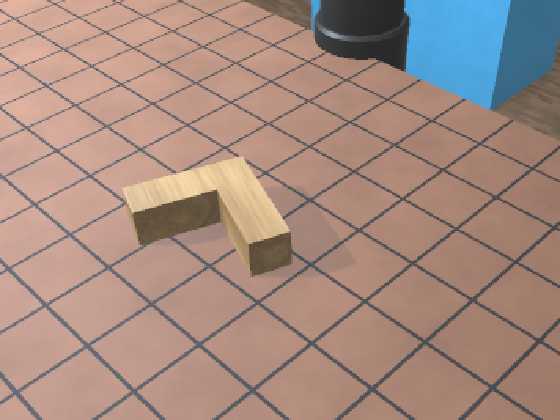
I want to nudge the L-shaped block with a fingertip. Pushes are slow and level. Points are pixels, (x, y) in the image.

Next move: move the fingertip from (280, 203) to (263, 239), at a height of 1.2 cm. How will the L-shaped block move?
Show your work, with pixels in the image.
In the image, it goes mostly down.
The center of mass is at (216, 210).
The push's line passes right of the center of mass.
Pushing down, right of the center of mass, turns it clockwise.
Answer: It slides, and turns clockwise by about 20° (seen from above).
